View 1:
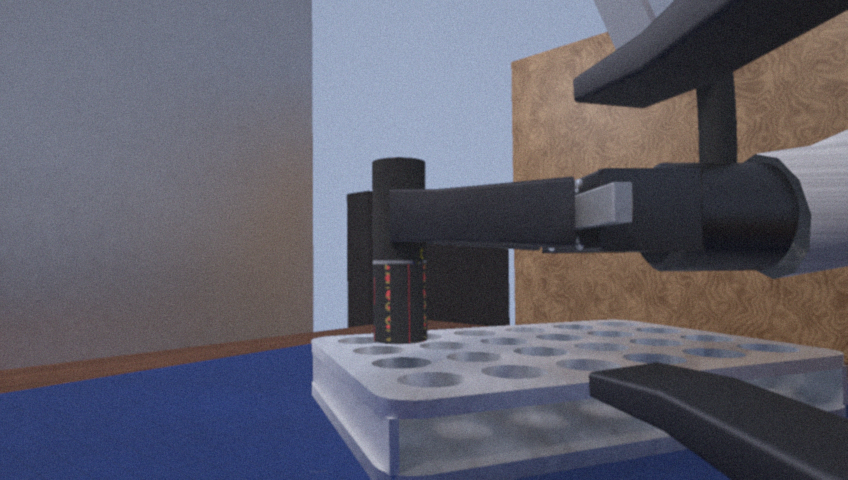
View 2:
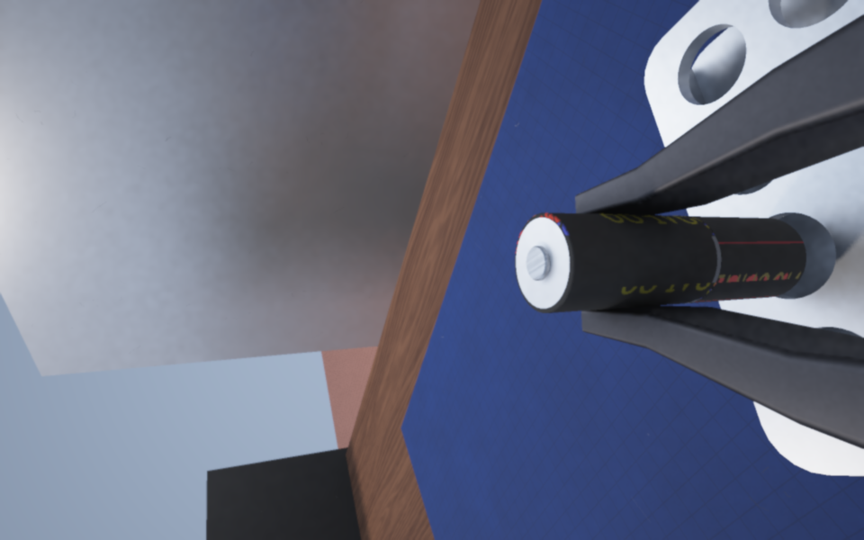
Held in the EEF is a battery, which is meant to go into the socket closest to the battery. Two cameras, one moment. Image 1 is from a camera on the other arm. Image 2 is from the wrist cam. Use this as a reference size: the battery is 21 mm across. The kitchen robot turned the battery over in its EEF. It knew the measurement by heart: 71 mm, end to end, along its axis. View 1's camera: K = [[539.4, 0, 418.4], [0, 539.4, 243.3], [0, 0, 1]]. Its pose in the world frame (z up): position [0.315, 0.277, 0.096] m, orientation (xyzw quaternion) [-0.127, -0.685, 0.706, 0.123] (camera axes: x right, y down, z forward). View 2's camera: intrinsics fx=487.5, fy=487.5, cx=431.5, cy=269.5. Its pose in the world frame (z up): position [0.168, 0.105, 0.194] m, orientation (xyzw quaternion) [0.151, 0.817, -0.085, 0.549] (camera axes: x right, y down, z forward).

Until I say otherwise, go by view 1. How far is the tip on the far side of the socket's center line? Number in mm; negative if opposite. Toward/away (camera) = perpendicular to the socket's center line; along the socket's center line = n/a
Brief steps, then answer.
View 1: tip at (400,340), socket at (401,362)
View 2: tip at (764,257), socket at (786,255)
Let g be the gap along the axis, d the offset away from view 1's camera, and s the offset to the right in view 1
s ≈ -0.3 mm
In view 1 it looks 8.4 mm out along the axis: 0.98 g + 0.19 d = 8.4
In view 2 it looks 0.4 mm across the axis (down is positive): -1.0 d - 0.03 s = 0.4
Solving: g = 8.6 mm, d = -0.4 mm
Answer: -0.4
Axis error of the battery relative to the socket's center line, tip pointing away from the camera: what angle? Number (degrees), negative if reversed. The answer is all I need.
0
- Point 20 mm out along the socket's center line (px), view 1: (401,311)
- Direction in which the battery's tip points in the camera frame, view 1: [0.01, 1.00, -0.03]
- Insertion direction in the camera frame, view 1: [0.01, 1.00, -0.03]
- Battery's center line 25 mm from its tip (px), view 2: (695,259)
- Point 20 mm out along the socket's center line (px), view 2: (735,257)
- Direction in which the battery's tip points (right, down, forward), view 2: [0.92, -0.03, 0.38]
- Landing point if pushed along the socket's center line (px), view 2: (785,257)
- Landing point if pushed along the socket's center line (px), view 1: (400,362)
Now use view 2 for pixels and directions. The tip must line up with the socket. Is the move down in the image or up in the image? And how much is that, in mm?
0.4 mm up
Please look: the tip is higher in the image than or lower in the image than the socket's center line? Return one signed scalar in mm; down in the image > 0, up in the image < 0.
0.4
